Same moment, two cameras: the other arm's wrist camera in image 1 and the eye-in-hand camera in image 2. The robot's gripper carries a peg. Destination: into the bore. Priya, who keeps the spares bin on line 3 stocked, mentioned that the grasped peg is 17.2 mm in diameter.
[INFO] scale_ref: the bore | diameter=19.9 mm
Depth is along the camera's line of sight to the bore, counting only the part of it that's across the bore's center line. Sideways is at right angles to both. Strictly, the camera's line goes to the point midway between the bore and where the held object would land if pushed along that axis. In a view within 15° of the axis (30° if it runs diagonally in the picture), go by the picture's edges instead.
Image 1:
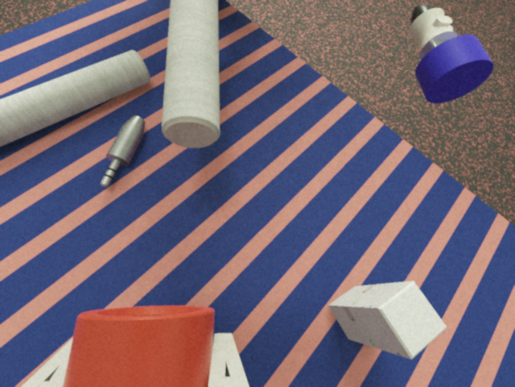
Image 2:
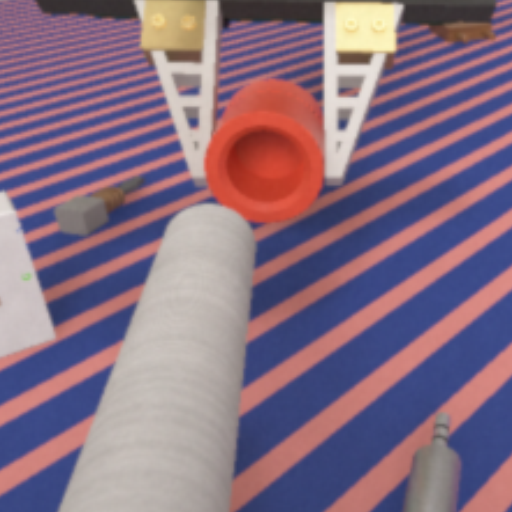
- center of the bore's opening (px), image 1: (152, 310)
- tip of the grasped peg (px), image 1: (191, 136)
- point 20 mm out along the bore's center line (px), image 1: (162, 230)
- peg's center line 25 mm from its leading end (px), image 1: (193, 71)
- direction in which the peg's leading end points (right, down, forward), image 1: [0.06, 0.94, -0.32]
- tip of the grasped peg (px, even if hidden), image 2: (210, 243)
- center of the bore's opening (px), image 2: (264, 169)
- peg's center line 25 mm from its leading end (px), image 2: (195, 306)
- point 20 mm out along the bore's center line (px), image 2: (257, 199)
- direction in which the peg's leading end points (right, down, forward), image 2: [-0.16, -0.39, 0.90]
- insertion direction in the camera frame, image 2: [-0.10, -0.42, 0.90]
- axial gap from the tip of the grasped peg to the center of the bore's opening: 48.3 mm
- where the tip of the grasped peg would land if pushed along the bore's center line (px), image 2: (240, 160)
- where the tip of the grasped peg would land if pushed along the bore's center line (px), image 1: (174, 311)
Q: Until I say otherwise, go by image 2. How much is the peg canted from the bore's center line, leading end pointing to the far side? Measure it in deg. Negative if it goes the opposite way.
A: 2.2
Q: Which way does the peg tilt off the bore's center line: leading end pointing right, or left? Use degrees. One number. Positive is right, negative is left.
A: -2.7
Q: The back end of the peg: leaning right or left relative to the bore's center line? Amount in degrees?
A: 2.7° right
